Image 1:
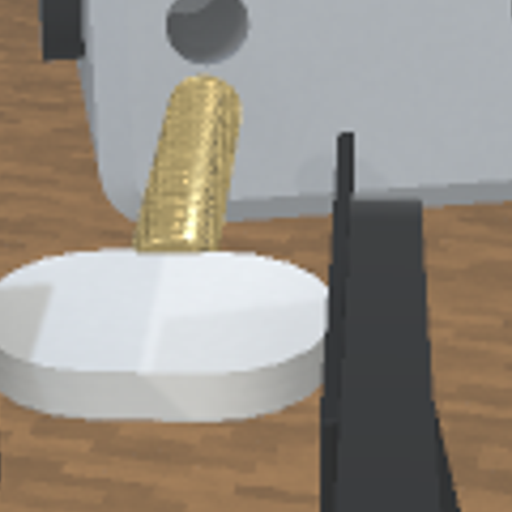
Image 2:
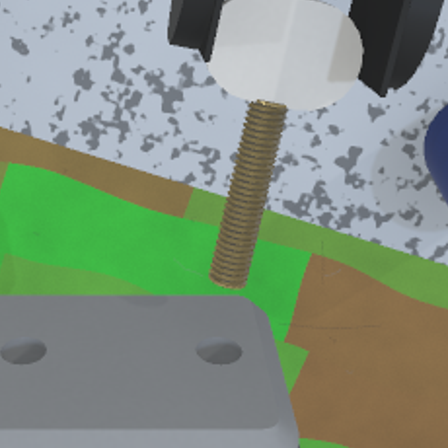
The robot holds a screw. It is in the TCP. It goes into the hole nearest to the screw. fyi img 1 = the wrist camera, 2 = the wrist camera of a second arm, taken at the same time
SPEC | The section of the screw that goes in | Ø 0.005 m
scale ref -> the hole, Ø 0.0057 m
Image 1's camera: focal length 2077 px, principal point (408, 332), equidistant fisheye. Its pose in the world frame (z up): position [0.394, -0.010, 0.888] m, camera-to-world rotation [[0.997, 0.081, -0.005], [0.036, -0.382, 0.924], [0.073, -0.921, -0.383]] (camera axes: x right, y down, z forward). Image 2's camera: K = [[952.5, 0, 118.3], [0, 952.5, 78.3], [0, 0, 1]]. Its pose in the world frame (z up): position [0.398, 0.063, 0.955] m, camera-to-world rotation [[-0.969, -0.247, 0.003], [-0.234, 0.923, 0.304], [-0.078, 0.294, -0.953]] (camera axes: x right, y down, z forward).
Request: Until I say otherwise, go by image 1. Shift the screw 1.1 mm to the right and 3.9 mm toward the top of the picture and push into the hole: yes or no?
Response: No. Swing the screw's tail end 11° to the right and 8° toward the top of the picture, pivoting on its leading end. Then make that move, and slide it straight in.
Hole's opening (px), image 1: (207, 24)
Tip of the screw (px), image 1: (205, 108)
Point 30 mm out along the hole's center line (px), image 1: (267, 144)
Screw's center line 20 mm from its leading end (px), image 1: (175, 247)
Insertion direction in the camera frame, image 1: [-0.20, -0.36, 0.91]
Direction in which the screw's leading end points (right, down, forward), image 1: [0.00, -0.49, 0.87]
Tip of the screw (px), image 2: (226, 281)
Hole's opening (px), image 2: (218, 350)
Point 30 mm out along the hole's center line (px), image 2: (228, 125)
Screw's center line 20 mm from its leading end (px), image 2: (262, 128)
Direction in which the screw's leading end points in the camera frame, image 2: [-0.20, 0.96, 0.19]
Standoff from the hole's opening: 7.5 mm
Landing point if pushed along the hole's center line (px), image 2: (224, 332)
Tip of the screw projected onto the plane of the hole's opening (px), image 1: (193, 80)
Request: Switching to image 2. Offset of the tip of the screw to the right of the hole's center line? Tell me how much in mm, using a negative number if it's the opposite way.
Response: 0.6
